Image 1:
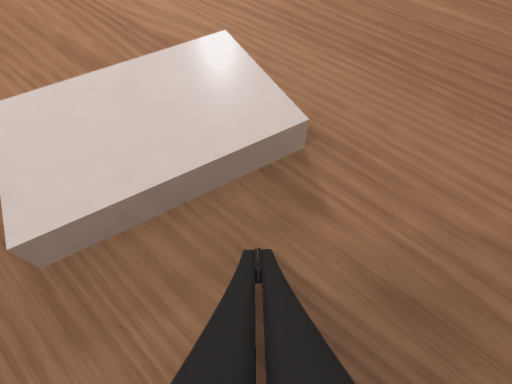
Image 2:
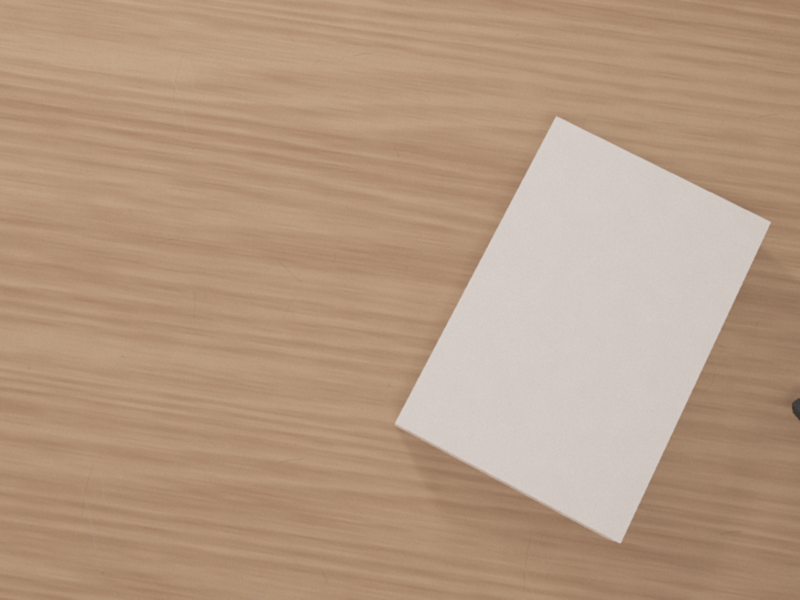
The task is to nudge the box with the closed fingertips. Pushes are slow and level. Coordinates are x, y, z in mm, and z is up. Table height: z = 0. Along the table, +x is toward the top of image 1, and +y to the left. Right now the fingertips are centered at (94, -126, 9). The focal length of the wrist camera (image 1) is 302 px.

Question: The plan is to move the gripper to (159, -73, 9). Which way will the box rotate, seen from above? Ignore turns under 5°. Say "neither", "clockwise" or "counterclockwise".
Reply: neither
